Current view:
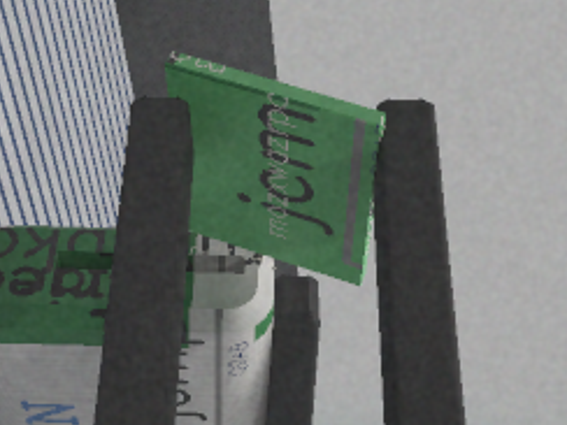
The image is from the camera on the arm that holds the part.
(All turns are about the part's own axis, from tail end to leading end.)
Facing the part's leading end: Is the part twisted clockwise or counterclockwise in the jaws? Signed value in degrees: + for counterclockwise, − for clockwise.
20
